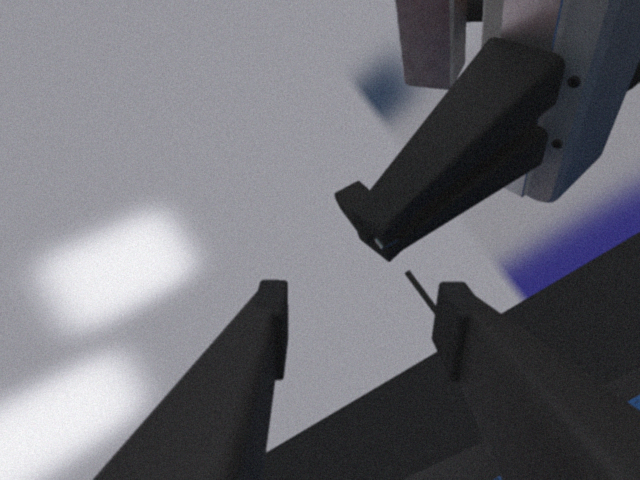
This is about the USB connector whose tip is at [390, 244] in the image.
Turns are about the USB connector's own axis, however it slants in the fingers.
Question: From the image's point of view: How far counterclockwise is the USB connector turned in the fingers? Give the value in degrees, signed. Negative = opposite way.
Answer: -4
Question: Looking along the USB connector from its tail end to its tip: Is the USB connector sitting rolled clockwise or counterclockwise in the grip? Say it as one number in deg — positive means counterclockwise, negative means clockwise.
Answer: +4
